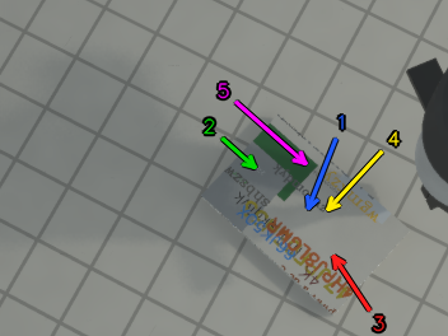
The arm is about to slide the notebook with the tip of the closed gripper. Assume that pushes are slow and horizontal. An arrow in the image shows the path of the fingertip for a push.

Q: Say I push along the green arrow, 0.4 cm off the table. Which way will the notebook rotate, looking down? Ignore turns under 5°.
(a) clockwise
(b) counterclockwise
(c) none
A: c
